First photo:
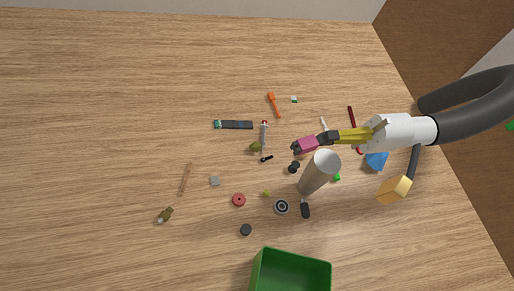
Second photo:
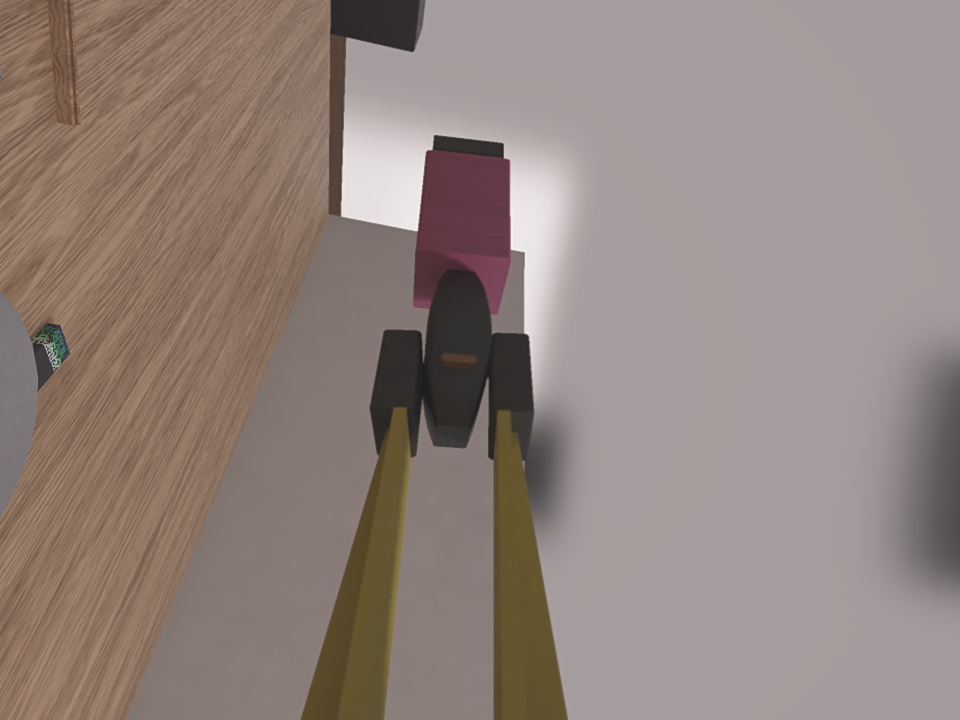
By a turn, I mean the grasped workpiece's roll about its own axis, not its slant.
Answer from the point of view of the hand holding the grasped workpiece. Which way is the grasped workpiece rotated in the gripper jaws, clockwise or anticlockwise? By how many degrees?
Clockwise, 5°
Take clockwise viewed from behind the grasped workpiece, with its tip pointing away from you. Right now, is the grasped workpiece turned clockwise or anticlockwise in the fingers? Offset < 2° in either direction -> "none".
Clockwise
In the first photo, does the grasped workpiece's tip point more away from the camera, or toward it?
Toward
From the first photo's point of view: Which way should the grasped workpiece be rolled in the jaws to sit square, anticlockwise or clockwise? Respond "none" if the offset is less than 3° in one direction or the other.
Clockwise
